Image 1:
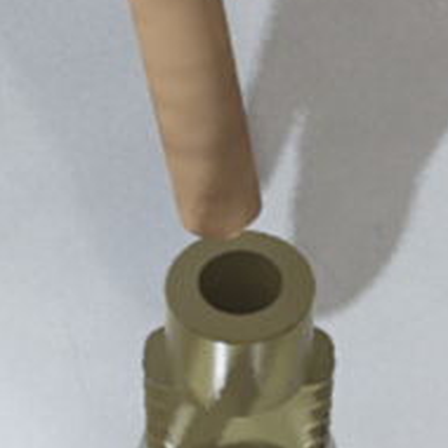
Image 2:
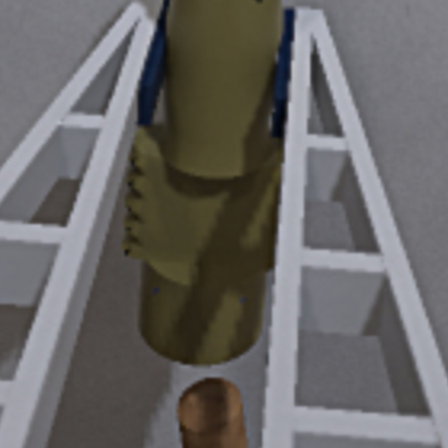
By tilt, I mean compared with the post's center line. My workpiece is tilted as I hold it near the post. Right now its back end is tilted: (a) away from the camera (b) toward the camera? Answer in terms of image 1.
a
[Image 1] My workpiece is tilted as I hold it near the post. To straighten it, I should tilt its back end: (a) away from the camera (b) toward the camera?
b
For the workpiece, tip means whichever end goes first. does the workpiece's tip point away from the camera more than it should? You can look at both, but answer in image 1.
no
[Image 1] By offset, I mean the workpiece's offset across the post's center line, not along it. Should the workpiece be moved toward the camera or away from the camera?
toward the camera
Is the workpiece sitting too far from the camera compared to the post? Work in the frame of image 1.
Yes
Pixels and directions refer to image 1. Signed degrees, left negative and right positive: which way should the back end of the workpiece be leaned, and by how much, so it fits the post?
+9°
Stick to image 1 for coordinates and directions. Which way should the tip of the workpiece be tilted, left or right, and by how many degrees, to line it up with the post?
Left, 9 degrees
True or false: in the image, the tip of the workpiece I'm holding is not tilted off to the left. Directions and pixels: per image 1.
True
